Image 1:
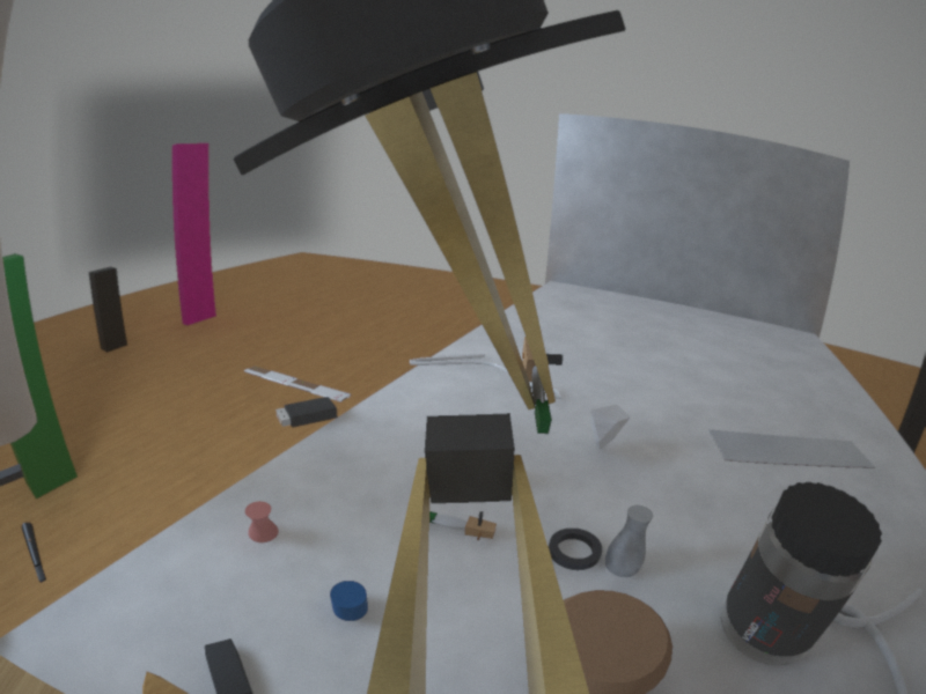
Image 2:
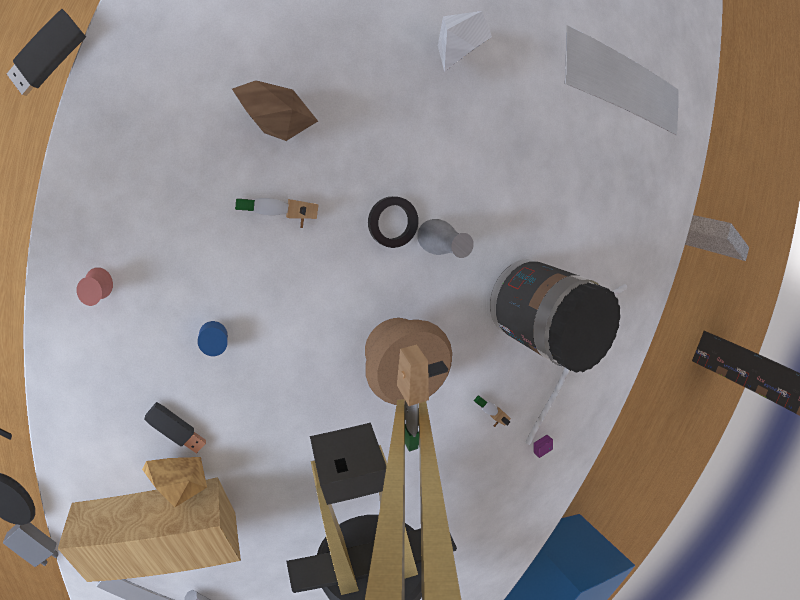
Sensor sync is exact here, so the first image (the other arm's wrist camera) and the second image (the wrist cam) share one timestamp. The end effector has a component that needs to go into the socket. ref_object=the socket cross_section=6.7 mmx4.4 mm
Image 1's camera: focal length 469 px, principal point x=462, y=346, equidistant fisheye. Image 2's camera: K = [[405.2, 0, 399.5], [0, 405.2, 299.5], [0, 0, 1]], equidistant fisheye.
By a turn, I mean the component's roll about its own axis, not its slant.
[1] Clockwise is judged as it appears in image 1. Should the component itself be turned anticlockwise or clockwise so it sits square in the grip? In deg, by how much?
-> Anticlockwise, 23°

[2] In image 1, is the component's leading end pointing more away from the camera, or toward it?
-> Toward

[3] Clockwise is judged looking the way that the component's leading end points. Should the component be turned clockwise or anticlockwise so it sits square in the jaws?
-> Clockwise
